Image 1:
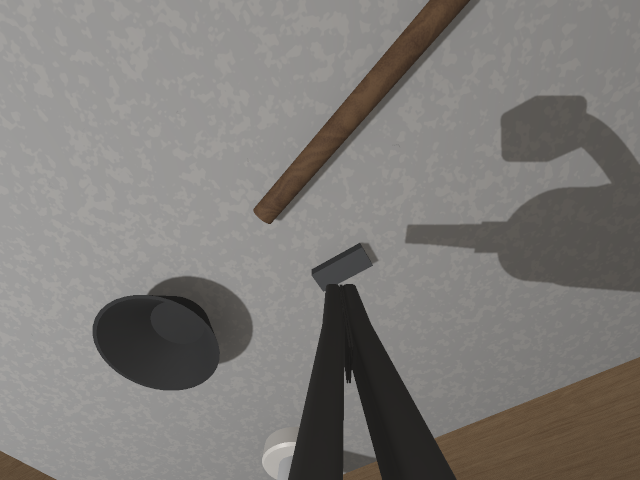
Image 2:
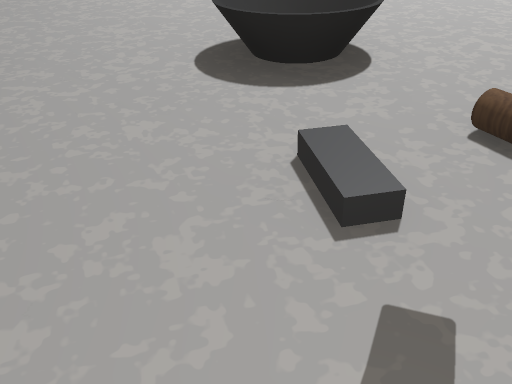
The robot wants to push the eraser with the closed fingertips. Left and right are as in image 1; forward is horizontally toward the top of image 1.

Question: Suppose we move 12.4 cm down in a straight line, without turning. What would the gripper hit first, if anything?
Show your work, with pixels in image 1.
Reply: Path of the gripper's tip: [340, 299] to [329, 225]
Height above the table: 10.4 cm to -2.0 cm
After 10.4 cm, a finger hits the table at [331, 222].
Answer: The table
